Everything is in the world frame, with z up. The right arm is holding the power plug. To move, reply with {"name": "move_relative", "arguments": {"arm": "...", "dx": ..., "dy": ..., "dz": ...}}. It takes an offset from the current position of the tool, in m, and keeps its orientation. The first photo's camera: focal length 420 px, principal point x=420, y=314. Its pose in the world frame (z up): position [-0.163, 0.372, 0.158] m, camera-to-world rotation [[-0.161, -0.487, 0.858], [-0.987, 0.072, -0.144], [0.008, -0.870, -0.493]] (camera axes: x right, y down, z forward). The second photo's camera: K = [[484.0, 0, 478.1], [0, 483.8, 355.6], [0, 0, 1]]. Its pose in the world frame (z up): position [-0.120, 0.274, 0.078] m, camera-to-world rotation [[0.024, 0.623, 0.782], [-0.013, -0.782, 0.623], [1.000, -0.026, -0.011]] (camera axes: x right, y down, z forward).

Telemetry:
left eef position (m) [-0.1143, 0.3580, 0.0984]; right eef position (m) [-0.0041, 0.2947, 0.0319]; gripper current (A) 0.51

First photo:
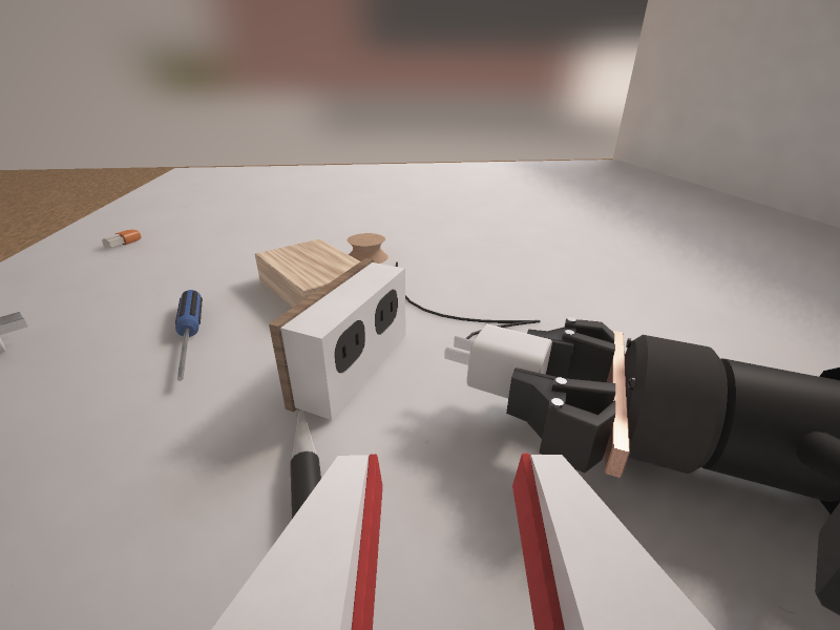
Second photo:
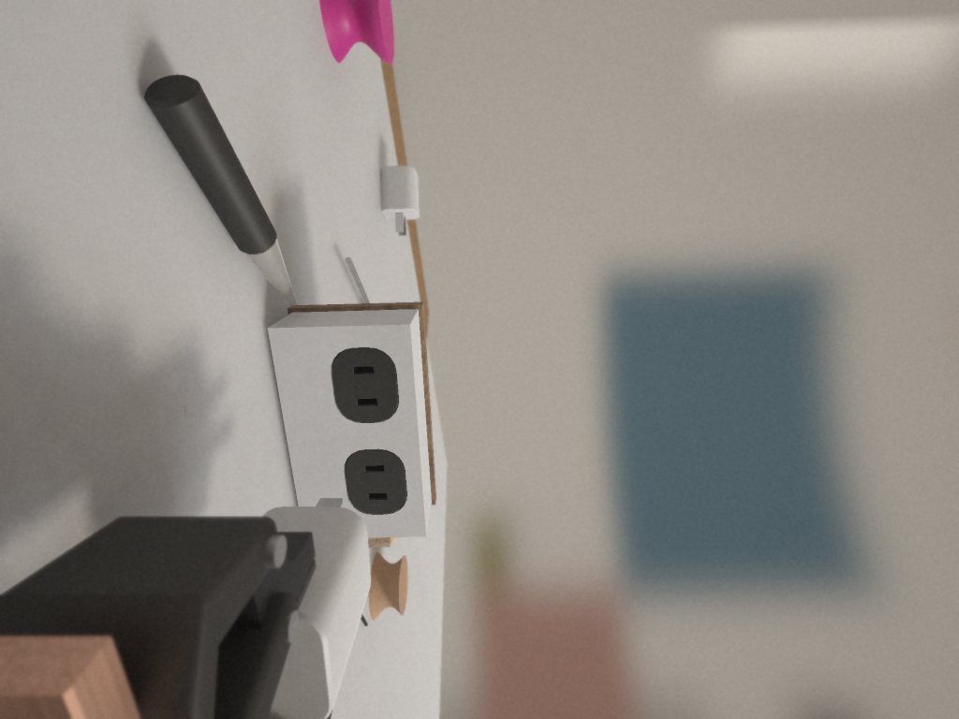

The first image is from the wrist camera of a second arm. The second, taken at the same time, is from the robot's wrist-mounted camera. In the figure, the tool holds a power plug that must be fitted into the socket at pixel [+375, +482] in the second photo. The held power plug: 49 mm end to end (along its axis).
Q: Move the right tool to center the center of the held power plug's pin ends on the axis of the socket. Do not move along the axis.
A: {"name": "move_relative", "arguments": {"arm": "right", "dx": 0.0162, "dy": -0.0104, "dz": 0.0007}}
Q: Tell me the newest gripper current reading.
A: 0.51 A
